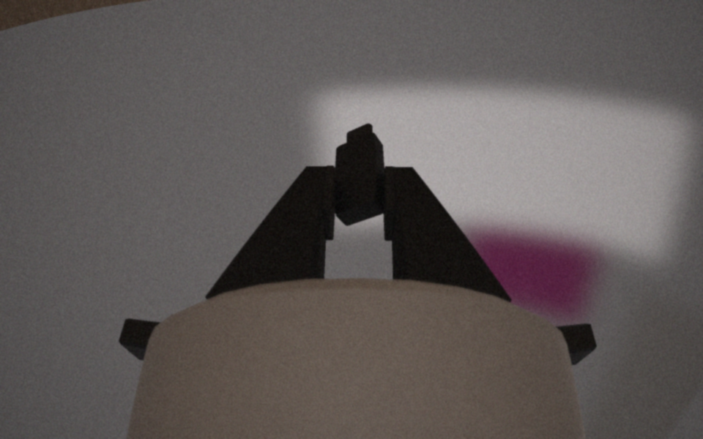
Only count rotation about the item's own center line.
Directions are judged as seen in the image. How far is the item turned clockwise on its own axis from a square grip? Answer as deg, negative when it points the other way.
-30
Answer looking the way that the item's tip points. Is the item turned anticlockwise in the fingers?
yes
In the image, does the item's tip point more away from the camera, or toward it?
away
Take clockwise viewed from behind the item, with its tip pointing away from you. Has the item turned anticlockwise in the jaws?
yes
